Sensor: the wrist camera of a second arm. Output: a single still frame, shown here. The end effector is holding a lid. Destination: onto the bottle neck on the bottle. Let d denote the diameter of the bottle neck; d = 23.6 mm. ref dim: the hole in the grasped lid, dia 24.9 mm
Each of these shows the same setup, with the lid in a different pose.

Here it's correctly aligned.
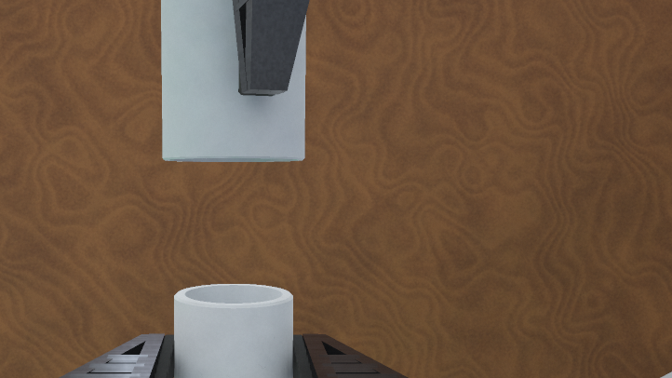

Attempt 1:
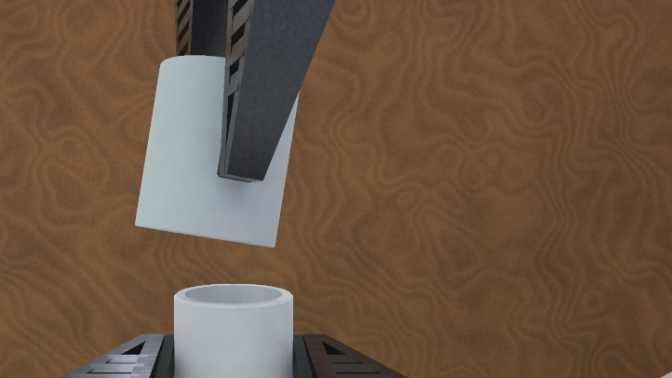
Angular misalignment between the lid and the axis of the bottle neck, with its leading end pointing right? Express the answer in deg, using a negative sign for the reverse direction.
-9
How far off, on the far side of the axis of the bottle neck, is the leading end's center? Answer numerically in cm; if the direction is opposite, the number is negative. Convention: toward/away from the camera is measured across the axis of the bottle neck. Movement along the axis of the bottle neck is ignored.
-0.1
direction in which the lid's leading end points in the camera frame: [-0.16, 0.99, -0.01]
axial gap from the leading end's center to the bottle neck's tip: 1.1 cm

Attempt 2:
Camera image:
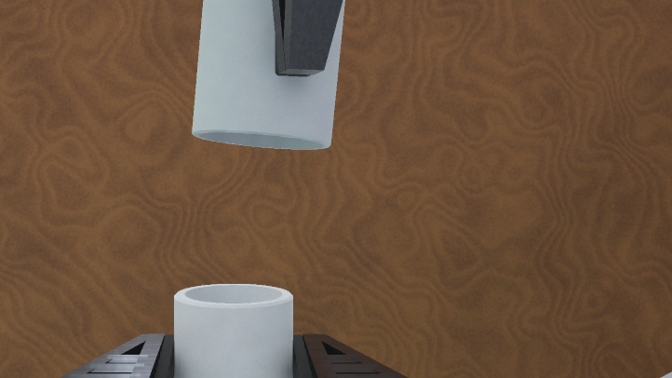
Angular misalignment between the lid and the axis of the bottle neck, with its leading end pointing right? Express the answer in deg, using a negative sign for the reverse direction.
-5
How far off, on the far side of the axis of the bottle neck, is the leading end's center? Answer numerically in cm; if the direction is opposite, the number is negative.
0.3
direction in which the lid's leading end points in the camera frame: [-0.09, 0.99, 0.06]
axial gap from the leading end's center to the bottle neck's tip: 3.0 cm

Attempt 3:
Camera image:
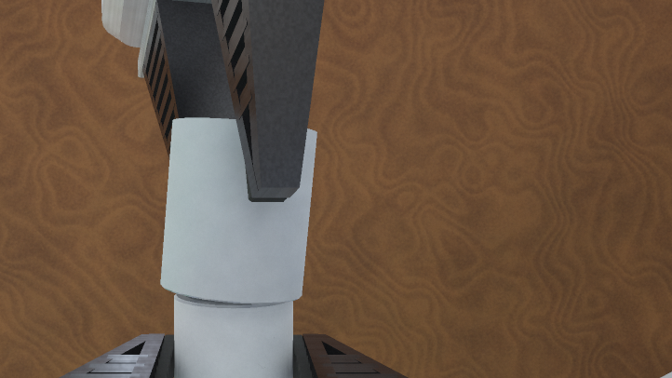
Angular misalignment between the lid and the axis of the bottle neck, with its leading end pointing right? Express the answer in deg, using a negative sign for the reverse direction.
-5
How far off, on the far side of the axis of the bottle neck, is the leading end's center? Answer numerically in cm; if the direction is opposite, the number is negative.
-0.2
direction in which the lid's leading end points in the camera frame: [-0.08, 0.99, 0.09]
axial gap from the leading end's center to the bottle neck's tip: 0.1 cm

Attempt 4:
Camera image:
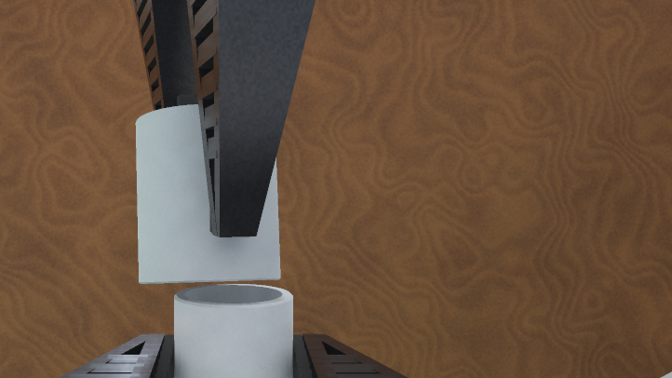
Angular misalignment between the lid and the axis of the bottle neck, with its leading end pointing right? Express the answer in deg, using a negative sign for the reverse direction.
2
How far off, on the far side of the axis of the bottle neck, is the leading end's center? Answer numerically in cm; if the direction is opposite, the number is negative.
-0.2
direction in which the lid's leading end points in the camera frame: [0.03, 1.00, -0.07]
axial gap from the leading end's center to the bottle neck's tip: 0.3 cm

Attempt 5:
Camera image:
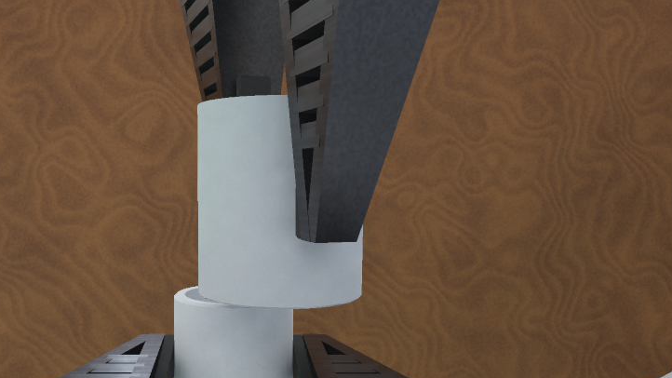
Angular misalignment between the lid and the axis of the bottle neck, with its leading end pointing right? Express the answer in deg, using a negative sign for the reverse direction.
0
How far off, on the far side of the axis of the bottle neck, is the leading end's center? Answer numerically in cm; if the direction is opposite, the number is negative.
-1.7
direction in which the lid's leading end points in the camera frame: [0.00, 1.00, 0.09]
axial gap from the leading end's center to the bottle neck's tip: 0.3 cm

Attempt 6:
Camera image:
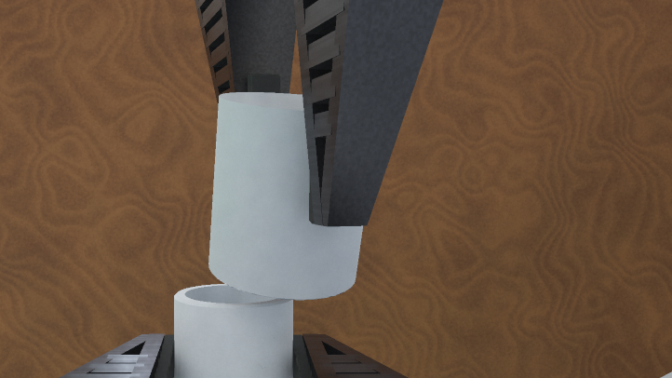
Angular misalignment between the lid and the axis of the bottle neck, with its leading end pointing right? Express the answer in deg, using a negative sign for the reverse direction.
-4
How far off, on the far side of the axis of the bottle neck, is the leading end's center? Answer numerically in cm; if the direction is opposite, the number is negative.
-0.6
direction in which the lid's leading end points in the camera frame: [-0.07, 0.95, 0.31]
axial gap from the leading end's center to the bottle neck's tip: 0.6 cm
